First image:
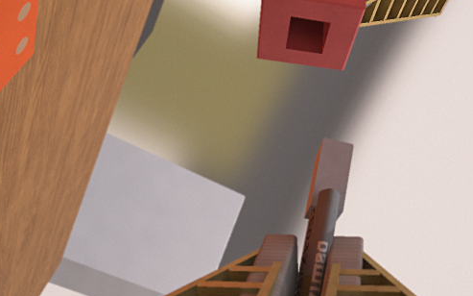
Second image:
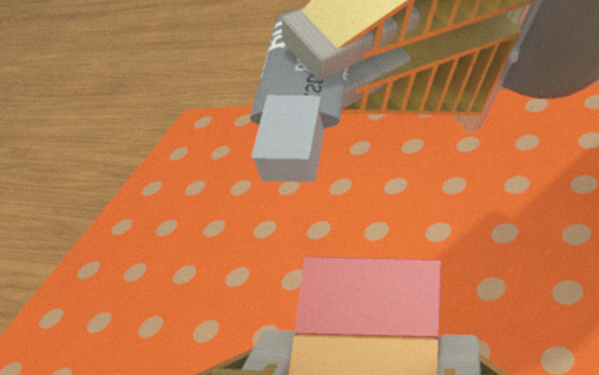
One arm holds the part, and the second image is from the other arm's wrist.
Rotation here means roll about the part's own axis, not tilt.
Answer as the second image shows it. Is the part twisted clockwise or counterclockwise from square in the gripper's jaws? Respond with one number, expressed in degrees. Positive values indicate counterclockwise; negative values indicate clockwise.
+14.3
